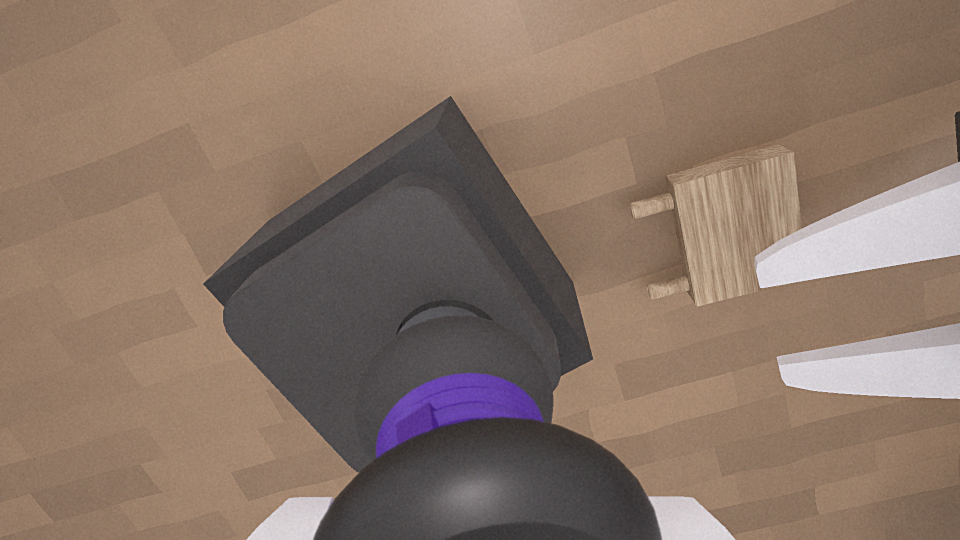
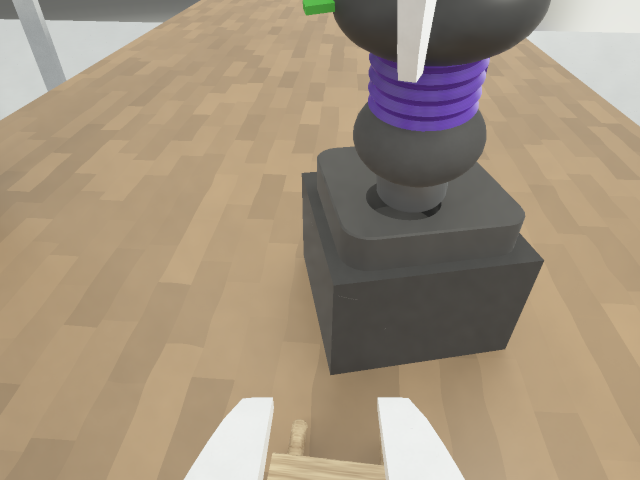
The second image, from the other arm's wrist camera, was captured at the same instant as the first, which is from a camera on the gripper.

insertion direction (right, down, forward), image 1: [0.03, -0.41, 0.91]
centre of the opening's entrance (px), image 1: (449, 348)
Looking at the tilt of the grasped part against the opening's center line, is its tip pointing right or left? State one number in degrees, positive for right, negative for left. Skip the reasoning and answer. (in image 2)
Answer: 1.4
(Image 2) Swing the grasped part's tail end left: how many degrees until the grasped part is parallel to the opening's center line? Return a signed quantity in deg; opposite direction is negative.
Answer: -1.4
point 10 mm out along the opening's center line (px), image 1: (446, 369)
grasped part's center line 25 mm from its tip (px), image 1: (454, 405)
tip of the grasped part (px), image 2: (410, 189)
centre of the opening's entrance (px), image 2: (403, 198)
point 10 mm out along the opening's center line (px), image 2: (406, 176)
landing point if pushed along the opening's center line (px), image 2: (409, 198)
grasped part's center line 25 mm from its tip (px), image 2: (417, 136)
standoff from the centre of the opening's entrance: 4.0 mm
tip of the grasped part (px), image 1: (443, 349)
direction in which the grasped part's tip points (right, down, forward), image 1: [-0.16, -0.40, 0.90]
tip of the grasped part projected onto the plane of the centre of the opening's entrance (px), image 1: (444, 342)
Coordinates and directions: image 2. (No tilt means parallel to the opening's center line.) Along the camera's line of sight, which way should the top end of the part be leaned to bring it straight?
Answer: Away from the camera
